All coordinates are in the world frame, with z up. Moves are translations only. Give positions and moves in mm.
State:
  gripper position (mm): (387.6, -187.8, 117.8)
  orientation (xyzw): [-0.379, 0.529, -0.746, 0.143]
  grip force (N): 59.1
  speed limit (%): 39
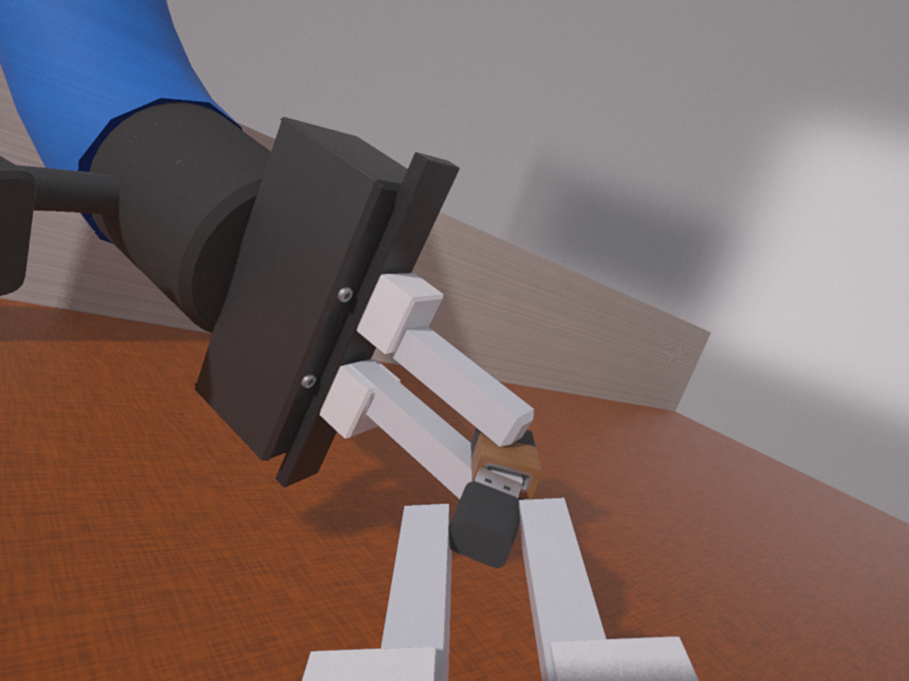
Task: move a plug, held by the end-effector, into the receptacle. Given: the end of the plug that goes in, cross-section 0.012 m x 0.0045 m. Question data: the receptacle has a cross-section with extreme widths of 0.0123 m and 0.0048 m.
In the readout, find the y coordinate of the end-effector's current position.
-187.8

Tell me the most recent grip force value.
59.1 N
